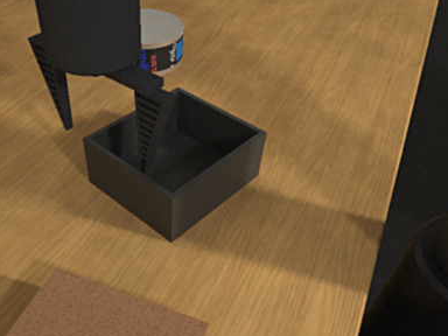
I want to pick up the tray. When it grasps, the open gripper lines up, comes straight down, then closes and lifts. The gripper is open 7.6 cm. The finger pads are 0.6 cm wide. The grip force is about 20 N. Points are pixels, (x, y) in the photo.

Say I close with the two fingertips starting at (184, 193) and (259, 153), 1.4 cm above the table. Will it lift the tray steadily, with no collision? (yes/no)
yes
